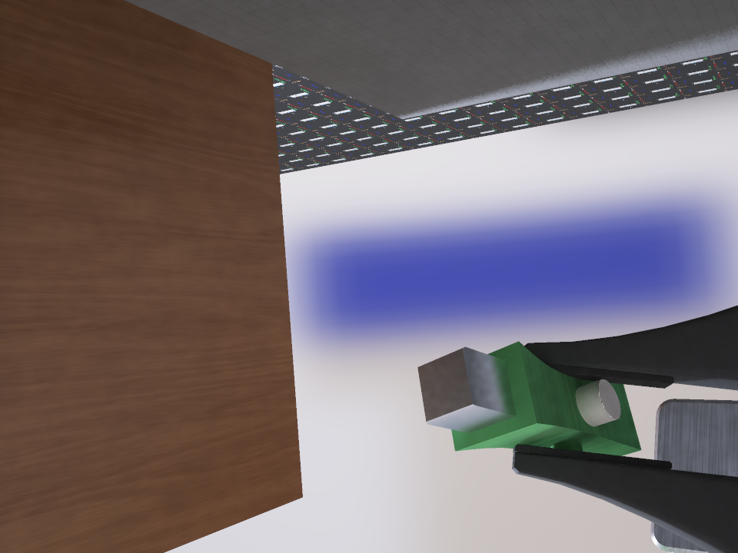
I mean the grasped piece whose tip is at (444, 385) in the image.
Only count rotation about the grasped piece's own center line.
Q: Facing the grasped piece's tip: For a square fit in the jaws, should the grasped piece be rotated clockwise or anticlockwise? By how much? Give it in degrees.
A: Clockwise, 18°
